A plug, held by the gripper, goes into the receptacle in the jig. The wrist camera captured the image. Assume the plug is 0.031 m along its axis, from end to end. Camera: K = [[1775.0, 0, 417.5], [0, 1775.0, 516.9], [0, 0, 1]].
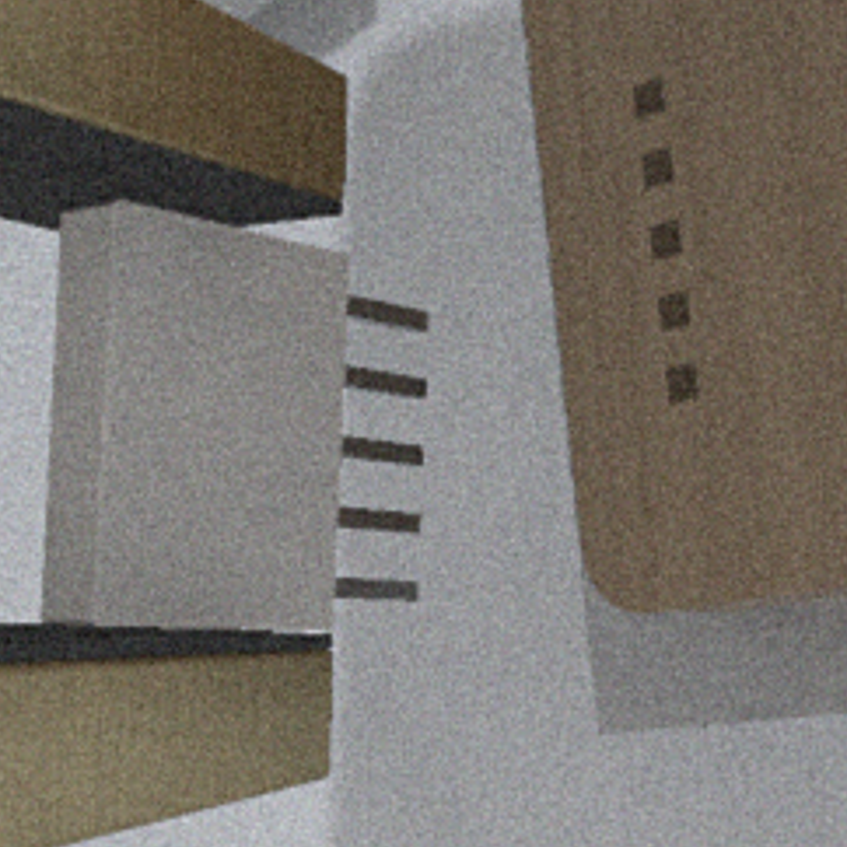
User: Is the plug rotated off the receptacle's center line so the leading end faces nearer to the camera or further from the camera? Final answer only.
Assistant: nearer
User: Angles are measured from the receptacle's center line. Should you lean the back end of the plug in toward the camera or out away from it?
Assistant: toward
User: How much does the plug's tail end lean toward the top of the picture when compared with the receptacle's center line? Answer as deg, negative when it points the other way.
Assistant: 1
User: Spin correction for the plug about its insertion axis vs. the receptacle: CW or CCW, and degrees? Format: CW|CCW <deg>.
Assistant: CCW 9
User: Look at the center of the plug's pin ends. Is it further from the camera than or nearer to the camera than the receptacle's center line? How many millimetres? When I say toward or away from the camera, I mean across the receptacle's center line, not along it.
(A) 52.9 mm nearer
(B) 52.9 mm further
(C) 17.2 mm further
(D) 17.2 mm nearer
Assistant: C
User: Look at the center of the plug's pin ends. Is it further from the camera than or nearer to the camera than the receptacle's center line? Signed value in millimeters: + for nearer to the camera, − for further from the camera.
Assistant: -17.2
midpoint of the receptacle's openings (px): (662, 239)
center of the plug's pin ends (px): (416, 456)
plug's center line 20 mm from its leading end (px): (211, 430)
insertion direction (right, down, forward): [0.65, 0.03, 0.76]
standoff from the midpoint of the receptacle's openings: 2.2 mm
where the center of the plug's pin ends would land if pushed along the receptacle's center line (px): (434, 457)
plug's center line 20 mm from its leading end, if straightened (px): (220, 440)
